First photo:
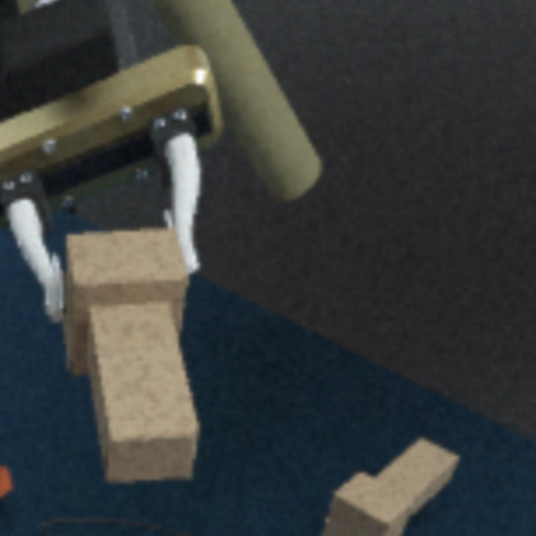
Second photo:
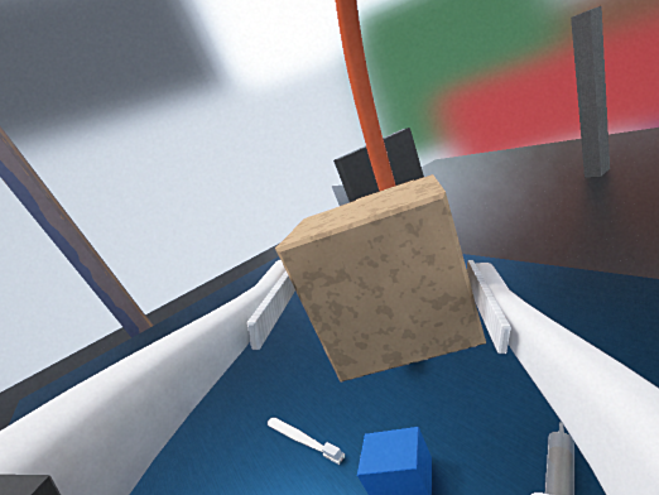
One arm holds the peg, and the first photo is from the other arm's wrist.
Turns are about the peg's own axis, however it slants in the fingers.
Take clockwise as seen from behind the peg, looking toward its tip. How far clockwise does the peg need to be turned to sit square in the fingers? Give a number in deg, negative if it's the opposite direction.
19

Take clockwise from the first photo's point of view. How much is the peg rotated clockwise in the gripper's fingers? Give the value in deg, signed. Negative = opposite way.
19

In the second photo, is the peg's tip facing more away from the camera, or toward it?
Away
